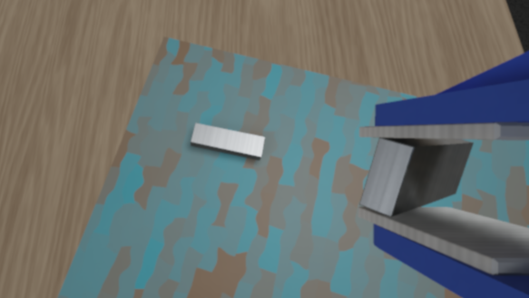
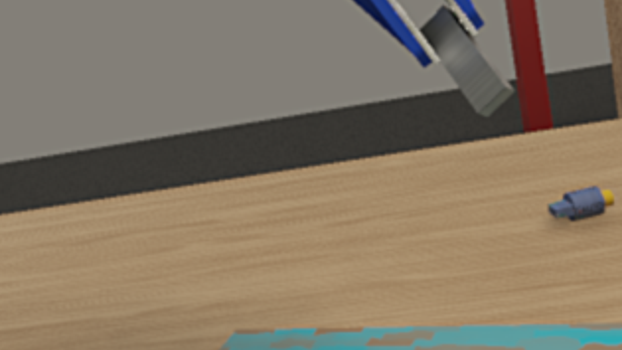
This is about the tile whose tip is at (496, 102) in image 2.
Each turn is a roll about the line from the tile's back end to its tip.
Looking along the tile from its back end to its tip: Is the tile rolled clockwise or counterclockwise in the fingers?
Clockwise
